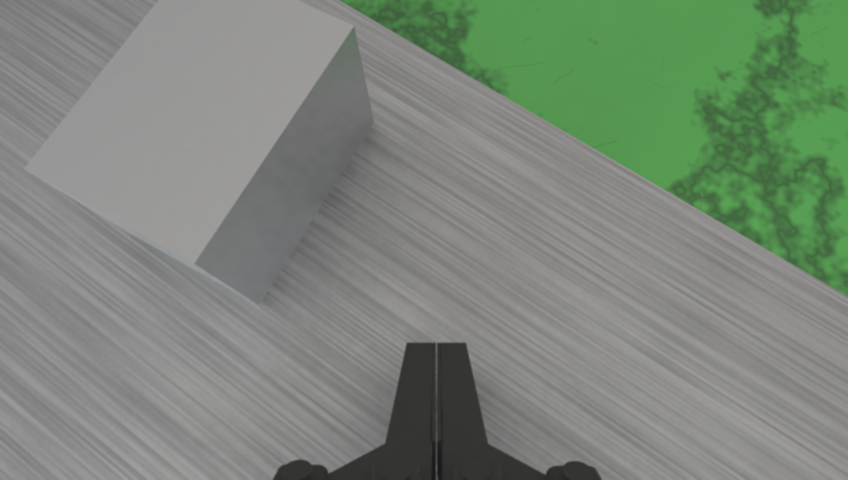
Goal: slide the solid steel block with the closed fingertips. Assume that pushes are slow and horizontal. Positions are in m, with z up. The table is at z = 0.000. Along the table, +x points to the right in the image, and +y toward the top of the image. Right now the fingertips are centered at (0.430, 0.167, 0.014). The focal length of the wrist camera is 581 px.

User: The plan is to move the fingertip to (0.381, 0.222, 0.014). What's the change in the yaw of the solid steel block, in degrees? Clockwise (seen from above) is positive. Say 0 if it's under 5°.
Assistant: 0
